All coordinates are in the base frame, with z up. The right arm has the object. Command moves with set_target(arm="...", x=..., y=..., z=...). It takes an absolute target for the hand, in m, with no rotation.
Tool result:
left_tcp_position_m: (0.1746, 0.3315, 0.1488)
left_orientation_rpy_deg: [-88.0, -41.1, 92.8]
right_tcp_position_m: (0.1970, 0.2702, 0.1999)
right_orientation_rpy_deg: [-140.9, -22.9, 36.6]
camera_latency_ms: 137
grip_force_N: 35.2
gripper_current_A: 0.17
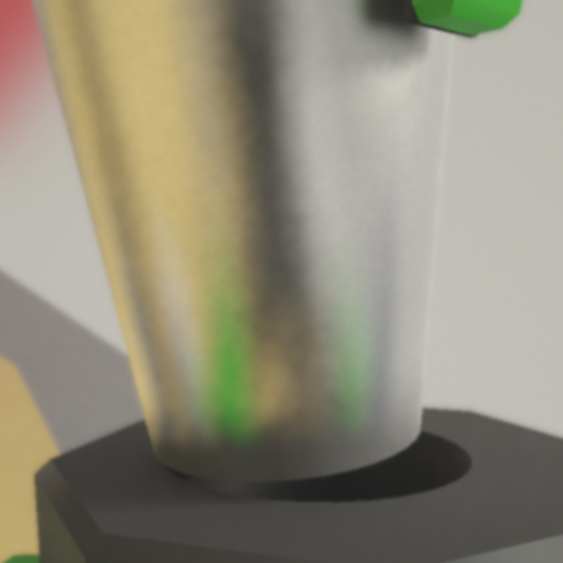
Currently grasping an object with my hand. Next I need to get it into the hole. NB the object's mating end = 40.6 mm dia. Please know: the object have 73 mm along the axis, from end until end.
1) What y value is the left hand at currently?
0.3315 m

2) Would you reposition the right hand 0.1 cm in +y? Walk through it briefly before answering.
Now at (0.1970, 0.2702, 0.1999)
Move by (0.0000, 0.0010, 0.0000)
x: 0.1970 + 0.0000 = 0.1970
y: 0.2702 + 0.0010 = 0.2712
z: 0.1999 + 0.0000 = 0.1999
Final answer: set_target(arm="right", x=0.1970, y=0.2712, z=0.1999)

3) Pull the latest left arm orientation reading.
[-88.0, -41.1, 92.8]
